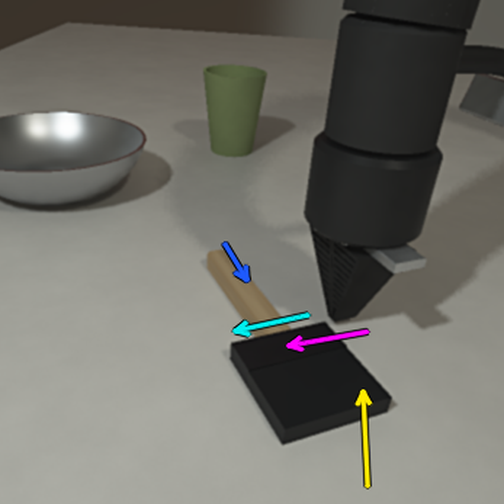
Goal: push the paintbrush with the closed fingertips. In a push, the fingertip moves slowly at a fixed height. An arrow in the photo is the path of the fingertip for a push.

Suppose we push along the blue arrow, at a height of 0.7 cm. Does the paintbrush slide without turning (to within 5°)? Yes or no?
Yes
